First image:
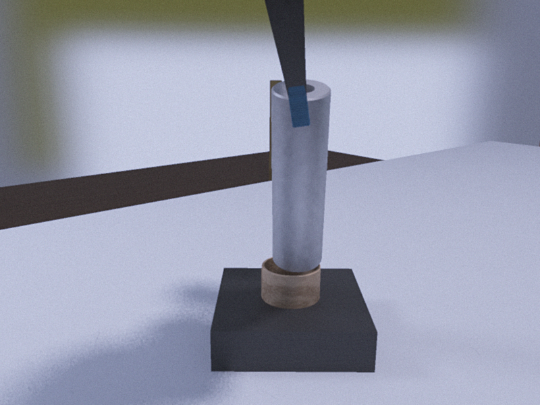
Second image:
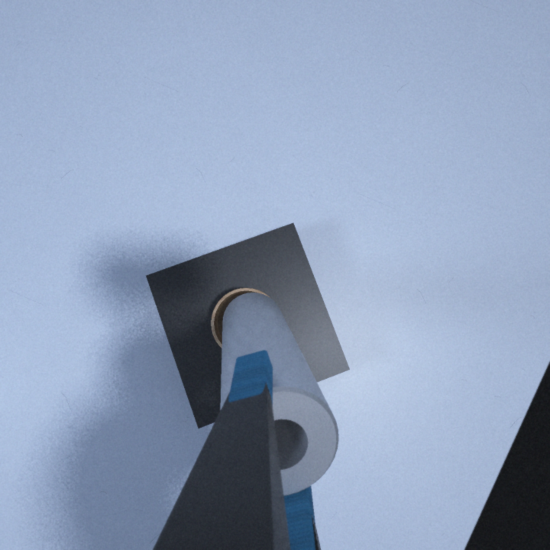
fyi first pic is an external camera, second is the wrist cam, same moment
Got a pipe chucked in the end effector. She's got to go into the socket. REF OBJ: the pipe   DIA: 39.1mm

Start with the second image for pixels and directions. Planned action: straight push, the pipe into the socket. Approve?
Not yet. Tilt the pipe's tail end 5 degrees to the left and 16 degrees toward the top of the picture, pivoting on its tip. Shift the pipe 0.46 cm to the left. Then slide it straight in.
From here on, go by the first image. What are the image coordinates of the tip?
(297, 256)
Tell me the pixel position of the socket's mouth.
(291, 264)
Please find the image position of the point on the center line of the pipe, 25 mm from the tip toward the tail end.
(297, 230)
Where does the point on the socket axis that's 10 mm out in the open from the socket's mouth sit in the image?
(291, 253)
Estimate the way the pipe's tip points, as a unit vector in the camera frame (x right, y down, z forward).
[0.01, 0.85, 0.53]
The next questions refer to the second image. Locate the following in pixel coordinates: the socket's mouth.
(246, 322)
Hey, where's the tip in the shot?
(252, 321)
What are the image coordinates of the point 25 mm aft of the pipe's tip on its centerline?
(255, 333)
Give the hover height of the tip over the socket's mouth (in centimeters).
0.77
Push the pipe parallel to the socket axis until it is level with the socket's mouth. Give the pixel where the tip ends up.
(252, 321)
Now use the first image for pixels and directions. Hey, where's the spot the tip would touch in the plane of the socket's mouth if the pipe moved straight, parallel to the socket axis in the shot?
(296, 265)
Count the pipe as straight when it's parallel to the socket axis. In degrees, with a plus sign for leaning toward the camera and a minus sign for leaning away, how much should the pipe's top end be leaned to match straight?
-17°
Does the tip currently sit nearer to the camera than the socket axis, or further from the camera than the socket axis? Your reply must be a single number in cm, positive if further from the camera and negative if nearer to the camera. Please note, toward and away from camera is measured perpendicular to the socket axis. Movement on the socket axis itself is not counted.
-0.07
